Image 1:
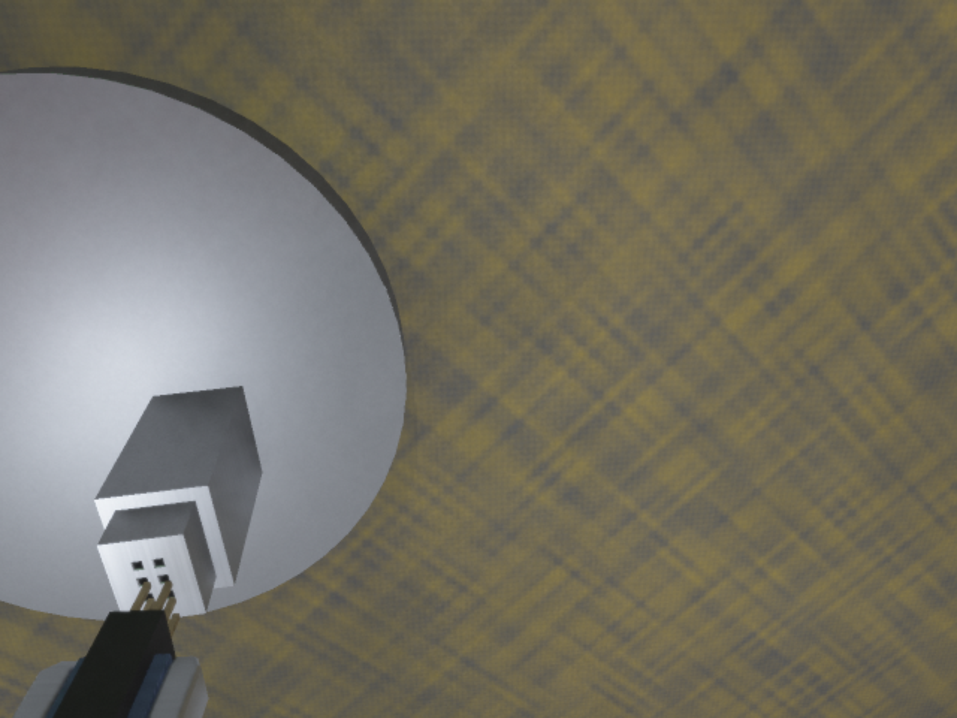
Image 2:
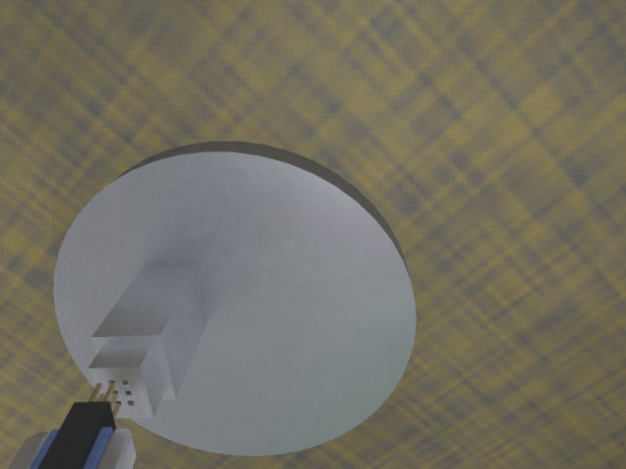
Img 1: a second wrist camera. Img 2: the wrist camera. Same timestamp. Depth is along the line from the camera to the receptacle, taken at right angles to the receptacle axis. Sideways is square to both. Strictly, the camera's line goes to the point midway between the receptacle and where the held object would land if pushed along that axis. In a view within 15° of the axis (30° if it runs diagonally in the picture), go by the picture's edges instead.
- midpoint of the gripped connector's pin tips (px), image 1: (162, 600)
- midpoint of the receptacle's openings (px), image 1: (153, 580)
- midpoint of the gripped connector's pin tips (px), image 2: (108, 394)
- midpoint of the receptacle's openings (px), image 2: (121, 393)
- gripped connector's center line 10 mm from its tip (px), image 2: (89, 436)
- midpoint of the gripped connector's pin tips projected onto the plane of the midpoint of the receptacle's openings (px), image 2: (113, 387)
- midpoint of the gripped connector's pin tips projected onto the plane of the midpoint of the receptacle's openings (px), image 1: (166, 588)

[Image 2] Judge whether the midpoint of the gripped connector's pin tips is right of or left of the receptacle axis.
left

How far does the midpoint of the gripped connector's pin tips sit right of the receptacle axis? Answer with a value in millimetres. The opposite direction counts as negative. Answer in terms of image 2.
-1.9

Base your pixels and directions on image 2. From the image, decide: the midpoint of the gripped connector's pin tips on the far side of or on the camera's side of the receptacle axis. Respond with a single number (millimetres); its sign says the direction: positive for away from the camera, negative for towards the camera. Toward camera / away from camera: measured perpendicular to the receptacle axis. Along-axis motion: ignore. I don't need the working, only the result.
-0.6

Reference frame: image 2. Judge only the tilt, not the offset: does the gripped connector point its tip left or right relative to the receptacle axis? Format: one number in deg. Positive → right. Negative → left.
-4

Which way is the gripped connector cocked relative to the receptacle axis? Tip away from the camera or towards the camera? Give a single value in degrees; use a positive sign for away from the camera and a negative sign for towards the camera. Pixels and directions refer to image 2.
2

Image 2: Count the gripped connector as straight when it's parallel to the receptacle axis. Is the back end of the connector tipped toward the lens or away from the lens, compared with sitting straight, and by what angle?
Toward the lens, 2°

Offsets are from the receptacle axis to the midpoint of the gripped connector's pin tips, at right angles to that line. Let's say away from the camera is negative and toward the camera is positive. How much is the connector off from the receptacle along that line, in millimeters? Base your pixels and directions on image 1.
-0.8 mm

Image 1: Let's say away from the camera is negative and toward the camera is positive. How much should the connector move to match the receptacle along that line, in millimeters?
+0.8 mm
